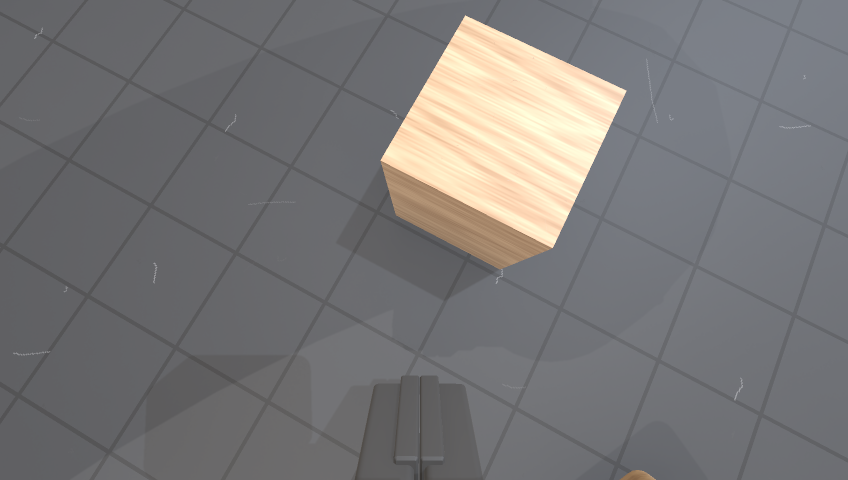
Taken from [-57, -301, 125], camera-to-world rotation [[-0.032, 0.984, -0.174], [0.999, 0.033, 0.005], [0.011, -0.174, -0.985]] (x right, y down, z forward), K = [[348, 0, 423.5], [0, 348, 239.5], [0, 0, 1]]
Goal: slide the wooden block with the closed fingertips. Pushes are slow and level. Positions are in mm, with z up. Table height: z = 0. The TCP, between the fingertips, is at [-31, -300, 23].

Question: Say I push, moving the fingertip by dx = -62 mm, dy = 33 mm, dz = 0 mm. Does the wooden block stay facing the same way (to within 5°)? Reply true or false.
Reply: false
